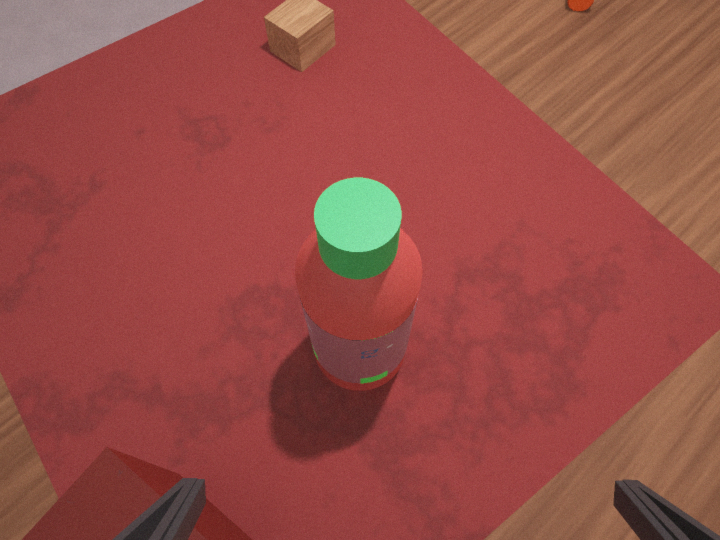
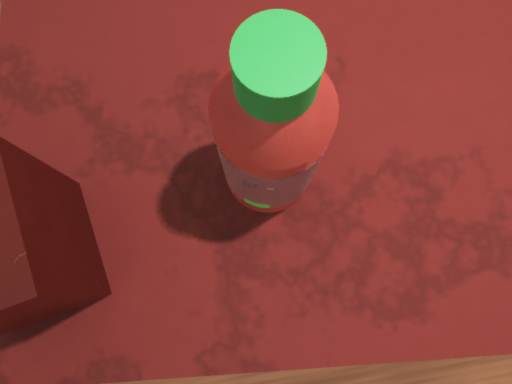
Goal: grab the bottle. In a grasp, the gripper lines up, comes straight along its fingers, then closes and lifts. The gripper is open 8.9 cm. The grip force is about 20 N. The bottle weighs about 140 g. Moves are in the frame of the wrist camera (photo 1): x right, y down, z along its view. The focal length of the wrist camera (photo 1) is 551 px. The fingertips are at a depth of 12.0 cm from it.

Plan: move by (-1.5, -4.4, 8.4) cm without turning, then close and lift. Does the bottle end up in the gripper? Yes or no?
No

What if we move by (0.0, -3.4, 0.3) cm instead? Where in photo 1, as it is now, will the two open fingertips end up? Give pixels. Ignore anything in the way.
(210, 332) and (606, 332)
